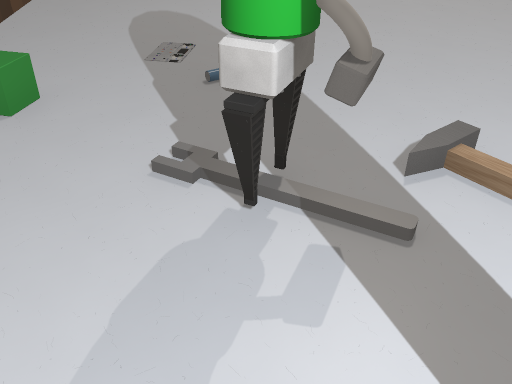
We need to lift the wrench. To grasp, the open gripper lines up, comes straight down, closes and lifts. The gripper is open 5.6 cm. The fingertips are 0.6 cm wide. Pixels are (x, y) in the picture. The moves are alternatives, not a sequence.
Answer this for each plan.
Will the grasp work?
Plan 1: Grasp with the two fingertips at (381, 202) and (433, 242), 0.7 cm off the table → No.
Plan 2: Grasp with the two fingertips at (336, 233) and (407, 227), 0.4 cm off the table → No.
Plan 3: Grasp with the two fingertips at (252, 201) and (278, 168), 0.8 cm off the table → Yes.
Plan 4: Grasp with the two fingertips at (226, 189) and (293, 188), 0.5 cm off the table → No.
